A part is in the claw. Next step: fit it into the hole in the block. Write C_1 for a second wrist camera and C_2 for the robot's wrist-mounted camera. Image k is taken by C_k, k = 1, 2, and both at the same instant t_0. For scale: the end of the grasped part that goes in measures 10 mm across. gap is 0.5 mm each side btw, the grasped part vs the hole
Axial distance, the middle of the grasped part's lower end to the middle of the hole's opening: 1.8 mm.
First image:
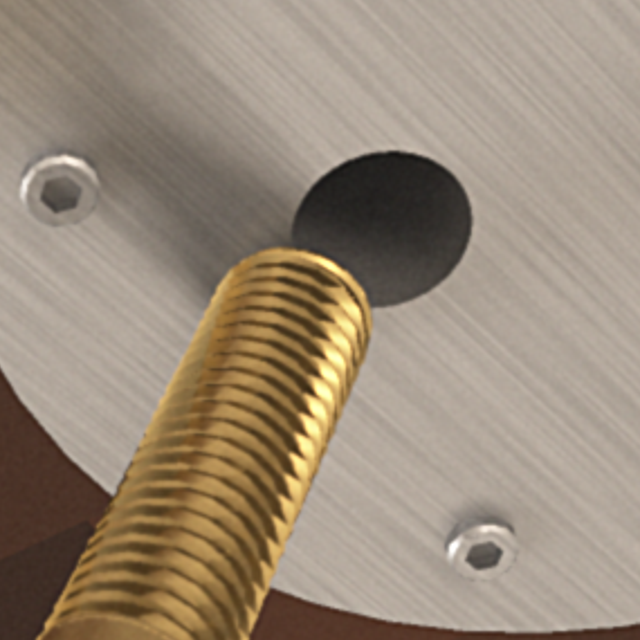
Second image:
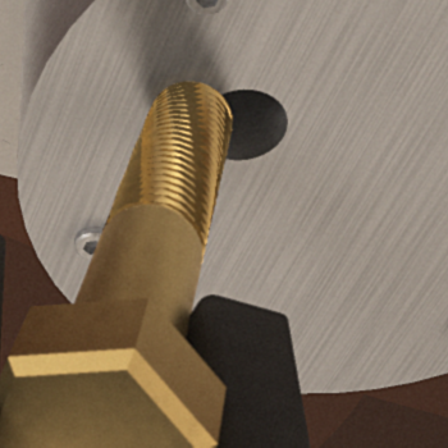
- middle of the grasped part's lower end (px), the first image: (296, 312)
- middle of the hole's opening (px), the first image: (381, 231)
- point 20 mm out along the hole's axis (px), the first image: (436, 421)
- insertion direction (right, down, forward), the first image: [-0.01, -0.62, 0.79]
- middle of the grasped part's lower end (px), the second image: (190, 119)
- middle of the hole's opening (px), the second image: (241, 125)
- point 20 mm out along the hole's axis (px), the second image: (260, 243)
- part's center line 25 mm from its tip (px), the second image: (164, 206)
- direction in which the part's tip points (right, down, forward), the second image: [0.18, -0.34, 0.92]
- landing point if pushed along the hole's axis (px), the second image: (189, 109)
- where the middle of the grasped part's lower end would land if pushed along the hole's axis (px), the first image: (292, 297)

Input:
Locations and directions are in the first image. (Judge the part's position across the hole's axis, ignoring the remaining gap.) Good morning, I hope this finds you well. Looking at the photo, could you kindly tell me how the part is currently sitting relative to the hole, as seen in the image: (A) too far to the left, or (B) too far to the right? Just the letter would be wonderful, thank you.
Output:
A

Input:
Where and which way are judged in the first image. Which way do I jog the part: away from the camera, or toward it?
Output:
toward

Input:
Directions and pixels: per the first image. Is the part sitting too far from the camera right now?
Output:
Yes

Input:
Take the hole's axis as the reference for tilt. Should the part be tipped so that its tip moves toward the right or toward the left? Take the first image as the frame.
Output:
Its tip should move toward the left.

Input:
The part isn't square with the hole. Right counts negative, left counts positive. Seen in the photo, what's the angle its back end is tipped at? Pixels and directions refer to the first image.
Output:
21°

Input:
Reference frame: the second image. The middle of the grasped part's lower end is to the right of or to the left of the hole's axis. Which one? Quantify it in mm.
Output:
5.8 mm left

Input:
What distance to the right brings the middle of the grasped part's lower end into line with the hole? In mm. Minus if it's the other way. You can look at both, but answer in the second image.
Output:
5.8
